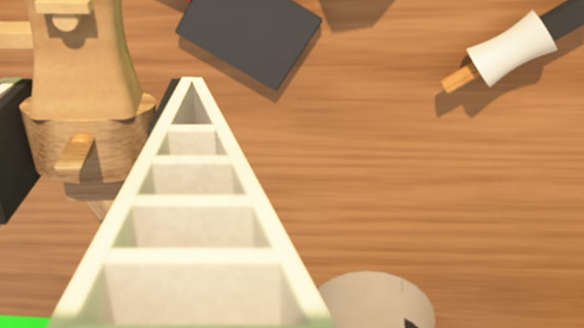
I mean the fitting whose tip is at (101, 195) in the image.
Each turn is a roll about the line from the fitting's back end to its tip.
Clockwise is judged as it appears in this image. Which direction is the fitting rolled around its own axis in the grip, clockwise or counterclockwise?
counterclockwise
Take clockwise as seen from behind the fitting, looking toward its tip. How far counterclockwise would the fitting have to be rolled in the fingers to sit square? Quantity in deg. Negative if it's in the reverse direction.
-5
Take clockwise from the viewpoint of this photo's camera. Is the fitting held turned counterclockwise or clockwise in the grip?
counterclockwise
